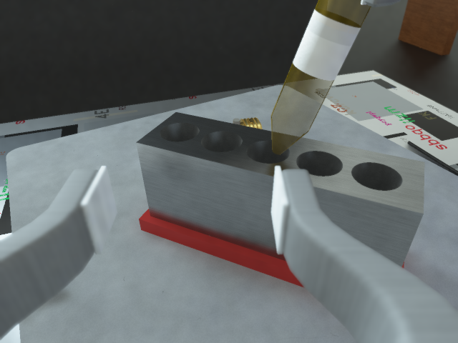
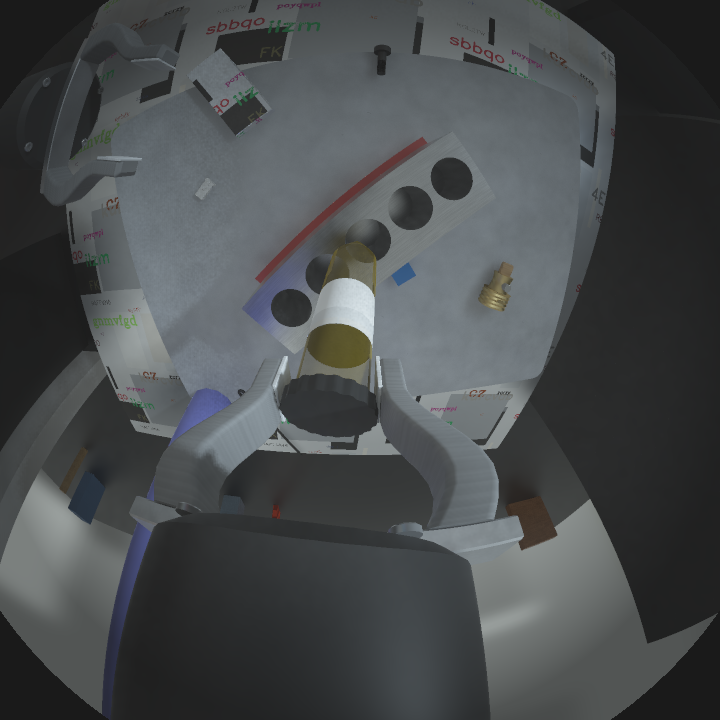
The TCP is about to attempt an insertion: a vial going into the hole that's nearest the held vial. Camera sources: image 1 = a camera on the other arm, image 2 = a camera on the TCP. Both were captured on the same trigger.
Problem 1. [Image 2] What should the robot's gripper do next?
Swing the vial's tail end 8.2 degrees right and 15.6 degrees up in the image, pivoting on its tip. Shift the vial 7.5 mm right and 2.4 mm up in the image. Then guide it straight in.
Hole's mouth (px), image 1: [267, 151]
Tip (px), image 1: [276, 151]
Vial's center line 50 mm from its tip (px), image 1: [306, 85]
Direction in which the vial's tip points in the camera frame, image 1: [-0.29, 0.77, 0.57]
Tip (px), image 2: [357, 245]
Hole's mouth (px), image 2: [368, 241]
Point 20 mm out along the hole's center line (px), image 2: [371, 246]
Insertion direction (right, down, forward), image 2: [-0.07, -0.57, 0.82]
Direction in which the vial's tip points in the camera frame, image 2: [0.07, -0.77, 0.64]
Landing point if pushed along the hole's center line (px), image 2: [356, 244]
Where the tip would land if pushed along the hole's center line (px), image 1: [276, 155]
